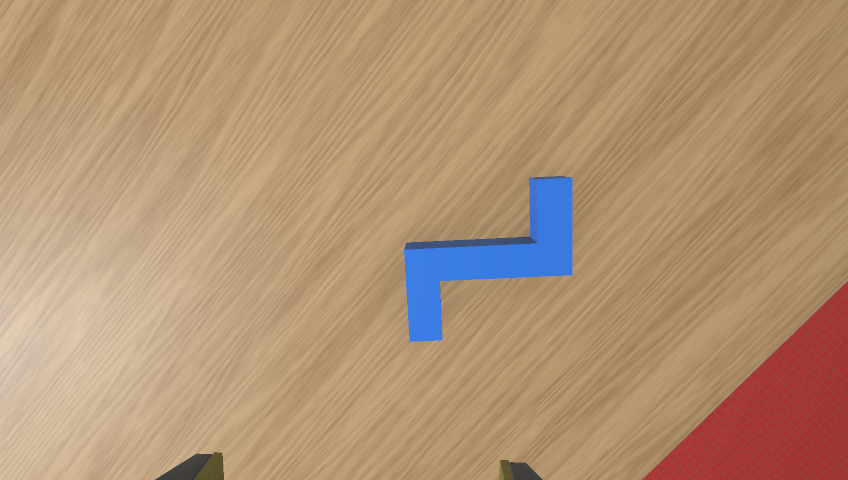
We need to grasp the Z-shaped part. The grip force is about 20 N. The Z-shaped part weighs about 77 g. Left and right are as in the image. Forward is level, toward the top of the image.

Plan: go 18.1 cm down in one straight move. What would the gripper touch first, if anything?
Nothing
